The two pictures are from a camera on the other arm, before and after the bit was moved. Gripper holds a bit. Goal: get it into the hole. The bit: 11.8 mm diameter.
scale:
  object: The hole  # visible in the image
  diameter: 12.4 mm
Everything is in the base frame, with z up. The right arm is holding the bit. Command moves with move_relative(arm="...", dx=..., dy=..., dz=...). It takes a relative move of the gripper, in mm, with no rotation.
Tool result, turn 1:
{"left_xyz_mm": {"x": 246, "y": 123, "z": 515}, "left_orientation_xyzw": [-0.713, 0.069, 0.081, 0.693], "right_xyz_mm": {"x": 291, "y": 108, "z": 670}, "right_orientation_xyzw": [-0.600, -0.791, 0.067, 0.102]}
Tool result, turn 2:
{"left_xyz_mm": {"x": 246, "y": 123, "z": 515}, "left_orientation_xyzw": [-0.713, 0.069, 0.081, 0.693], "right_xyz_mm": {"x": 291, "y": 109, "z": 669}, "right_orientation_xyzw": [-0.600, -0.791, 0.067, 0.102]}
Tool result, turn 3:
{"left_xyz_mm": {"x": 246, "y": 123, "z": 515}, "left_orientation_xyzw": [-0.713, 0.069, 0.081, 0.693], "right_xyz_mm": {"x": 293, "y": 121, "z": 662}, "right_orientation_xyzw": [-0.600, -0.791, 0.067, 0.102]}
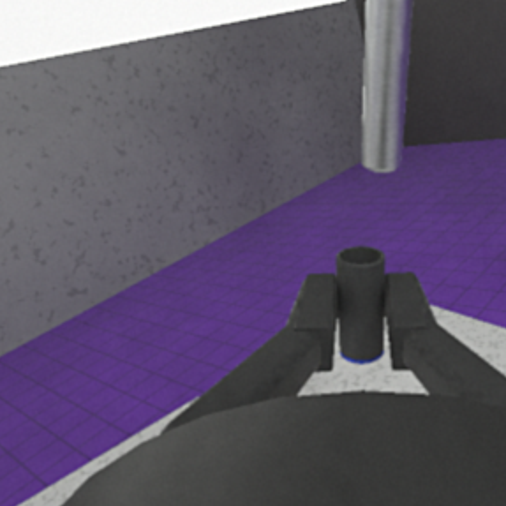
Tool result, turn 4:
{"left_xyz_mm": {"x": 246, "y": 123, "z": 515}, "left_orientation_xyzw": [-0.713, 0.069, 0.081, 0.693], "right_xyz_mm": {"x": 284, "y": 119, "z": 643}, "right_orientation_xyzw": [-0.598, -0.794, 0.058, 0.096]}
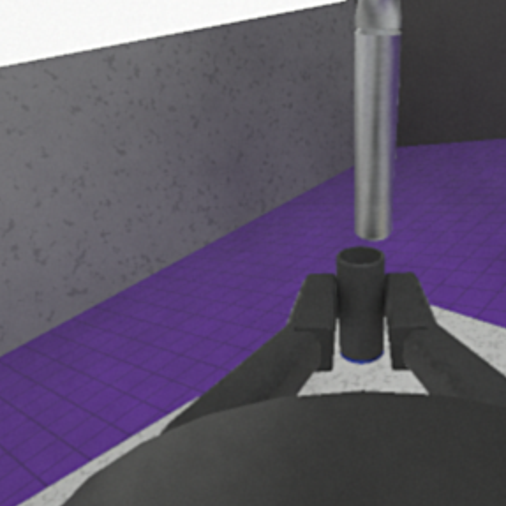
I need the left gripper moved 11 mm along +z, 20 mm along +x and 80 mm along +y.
move_relative(arm="left", dx=20, dy=80, dz=11)
